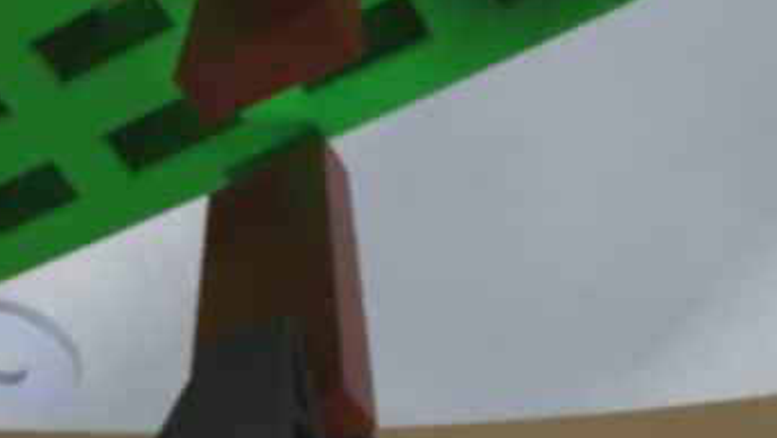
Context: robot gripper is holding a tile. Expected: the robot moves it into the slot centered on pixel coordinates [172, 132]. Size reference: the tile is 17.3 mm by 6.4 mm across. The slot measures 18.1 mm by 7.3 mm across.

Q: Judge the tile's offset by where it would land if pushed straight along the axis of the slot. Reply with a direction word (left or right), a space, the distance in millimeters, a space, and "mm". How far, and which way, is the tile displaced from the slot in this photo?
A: right 14.8 mm
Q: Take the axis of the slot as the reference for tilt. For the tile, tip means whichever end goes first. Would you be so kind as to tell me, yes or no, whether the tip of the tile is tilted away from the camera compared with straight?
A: Yes
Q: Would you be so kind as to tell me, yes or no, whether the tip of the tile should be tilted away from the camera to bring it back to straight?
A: No
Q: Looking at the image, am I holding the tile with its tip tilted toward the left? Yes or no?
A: Yes
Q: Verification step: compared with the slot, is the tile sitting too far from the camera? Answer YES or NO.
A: YES
